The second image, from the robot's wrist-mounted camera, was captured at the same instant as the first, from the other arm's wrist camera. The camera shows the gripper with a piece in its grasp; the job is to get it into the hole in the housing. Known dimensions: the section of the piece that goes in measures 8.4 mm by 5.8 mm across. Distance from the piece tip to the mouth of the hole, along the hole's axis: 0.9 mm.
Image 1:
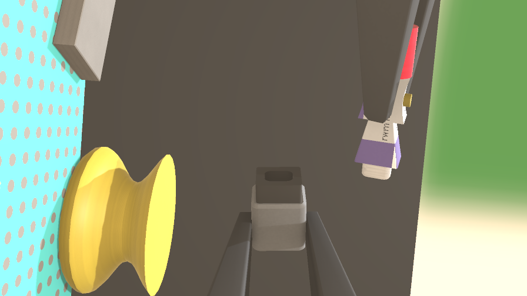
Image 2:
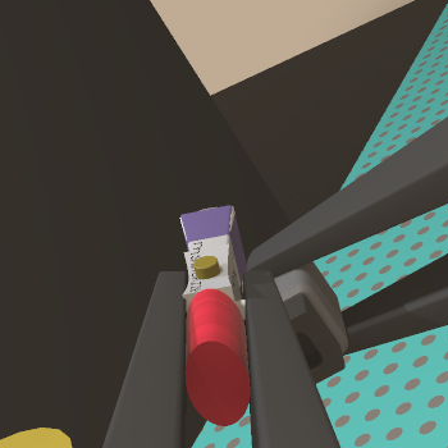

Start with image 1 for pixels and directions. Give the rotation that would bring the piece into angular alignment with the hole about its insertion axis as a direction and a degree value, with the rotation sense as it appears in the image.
anticlockwise 20.7 deg

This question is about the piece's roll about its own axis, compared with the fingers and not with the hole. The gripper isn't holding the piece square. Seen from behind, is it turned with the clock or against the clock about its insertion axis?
It's turned against the clock.

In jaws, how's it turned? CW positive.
-11.8°

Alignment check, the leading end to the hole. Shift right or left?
Left
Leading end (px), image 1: (376, 173)
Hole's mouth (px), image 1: (278, 175)
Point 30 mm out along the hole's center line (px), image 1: (278, 82)
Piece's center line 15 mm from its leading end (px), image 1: (381, 128)
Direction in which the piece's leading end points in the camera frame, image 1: [0.01, 0.89, 0.46]
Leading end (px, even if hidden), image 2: (213, 229)
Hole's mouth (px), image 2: (300, 354)
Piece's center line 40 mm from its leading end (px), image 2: (217, 363)
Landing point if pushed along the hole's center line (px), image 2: (213, 226)
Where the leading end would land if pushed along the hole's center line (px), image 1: (375, 176)

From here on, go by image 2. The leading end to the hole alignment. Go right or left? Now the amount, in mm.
Right, 12.7 mm

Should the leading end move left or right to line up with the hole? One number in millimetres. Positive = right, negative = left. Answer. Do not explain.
12.7
